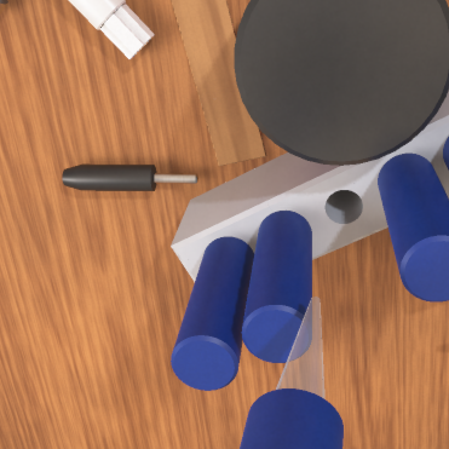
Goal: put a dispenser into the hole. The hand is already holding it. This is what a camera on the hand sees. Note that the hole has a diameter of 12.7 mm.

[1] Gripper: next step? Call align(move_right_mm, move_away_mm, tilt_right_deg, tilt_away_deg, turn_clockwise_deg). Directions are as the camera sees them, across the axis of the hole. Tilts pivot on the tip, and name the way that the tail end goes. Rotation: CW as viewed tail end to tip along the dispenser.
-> align(9.8, 2.8, 6, -2, 0)
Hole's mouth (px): (343, 207)
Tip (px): (315, 300)
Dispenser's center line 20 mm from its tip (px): (307, 351)
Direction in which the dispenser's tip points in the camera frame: [0.18, -0.47, 0.86]
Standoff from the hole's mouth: 63 mm
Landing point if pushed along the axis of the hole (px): (314, 201)
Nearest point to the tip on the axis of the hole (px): (355, 308)
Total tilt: 6°
